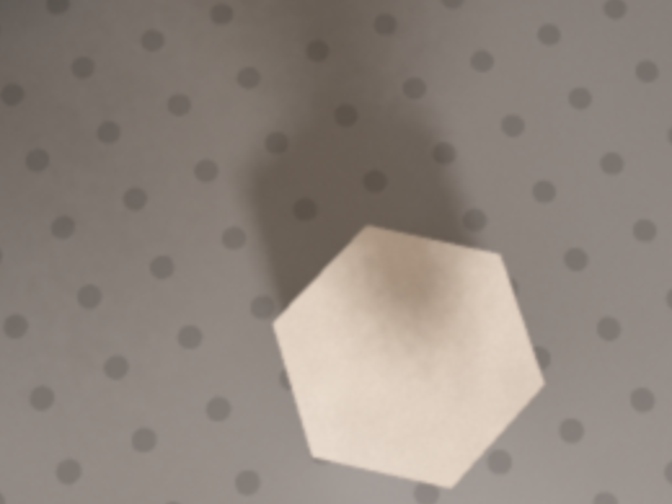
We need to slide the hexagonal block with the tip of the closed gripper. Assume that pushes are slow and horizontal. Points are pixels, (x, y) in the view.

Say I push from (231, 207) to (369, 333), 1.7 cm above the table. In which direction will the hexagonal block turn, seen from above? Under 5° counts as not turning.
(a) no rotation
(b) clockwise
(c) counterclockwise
a
